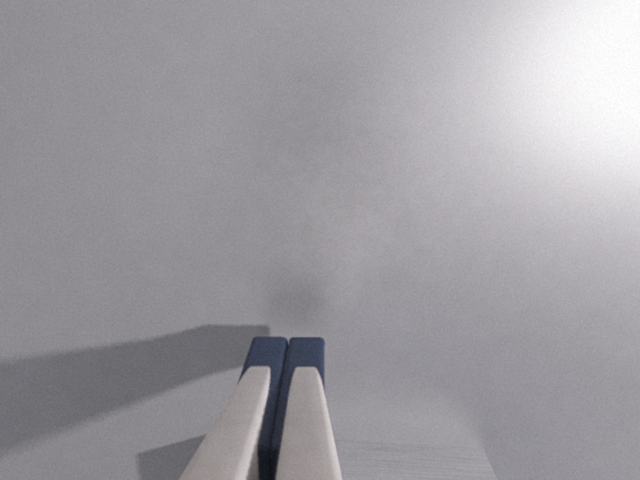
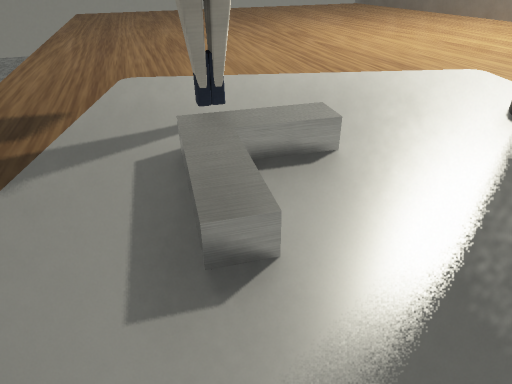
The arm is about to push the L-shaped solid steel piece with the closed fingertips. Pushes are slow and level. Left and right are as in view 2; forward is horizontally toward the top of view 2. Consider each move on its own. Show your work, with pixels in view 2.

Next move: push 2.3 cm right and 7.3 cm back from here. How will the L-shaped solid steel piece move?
Center of mass: (244, 154)
Path: (210, 103) to (238, 141)
The line of the push goes through the center of mass.
That leaves almost no lever to turn it.
Answer: It slides along with almost no turn.

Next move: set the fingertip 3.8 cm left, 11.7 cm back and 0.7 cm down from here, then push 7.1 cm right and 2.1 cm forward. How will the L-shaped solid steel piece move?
Center of mass: (244, 154)
Path: (105, 193) to (255, 171)
Looking along the push, its line passes 1.5 cm right of the center of mass.
Pushing on the right turns it counterclockwise.
Answer: It slides, and turns counterclockwise by about 20° (seen from above).

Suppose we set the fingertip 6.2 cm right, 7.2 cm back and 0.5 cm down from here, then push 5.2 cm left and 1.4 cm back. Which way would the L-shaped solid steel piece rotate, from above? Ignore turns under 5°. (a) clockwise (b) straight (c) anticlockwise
Center of mass: (244, 154)
Path: (305, 148) to (211, 160)
The line of the push goes through the center of mass.
That leaves almost no lever to turn it.
Answer: b

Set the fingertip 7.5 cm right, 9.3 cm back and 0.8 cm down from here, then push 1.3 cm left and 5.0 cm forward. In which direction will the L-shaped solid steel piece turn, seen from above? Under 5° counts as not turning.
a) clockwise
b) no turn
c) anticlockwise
Center of mass: (244, 154)
Path: (334, 169) to (299, 133)
Looking along the push, its line passes 4.4 cm right of the center of mass.
Pushing on the right turns it counterclockwise.
Answer: c

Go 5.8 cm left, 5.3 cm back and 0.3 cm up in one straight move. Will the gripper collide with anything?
Path of the gripper's tip: (210, 103) to (105, 126)
Height above the table: 1.4 cm to 1.7 cm
Nothing is in the way.
Answer: No

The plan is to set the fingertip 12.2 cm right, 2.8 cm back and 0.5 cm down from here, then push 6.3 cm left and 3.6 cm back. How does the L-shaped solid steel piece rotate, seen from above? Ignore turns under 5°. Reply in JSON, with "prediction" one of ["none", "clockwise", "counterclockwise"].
Center of mass: (244, 154)
Path: (386, 120) to (298, 143)
Looking along the push, its line passes 0.1 cm left of the center of mass.
That leaves almost no lever to turn it.
Answer: {"prediction": "none"}

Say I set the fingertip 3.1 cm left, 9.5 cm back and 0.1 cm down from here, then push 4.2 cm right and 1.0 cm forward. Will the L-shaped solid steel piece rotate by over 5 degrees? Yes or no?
Center of mass: (244, 154)
Path: (130, 161) to (214, 152)
The line of the push goes through the center of mass.
That leaves almost no lever to turn it.
Answer: No

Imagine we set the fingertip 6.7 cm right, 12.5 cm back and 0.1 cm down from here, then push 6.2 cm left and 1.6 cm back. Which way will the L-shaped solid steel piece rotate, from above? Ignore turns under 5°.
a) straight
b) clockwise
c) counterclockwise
Center of mass: (244, 154)
Path: (331, 190) to (184, 213)
Looking along the push, its line passes 5.2 cm left of the center of mass.
Pushing on the left turns it clockwise.
Answer: b
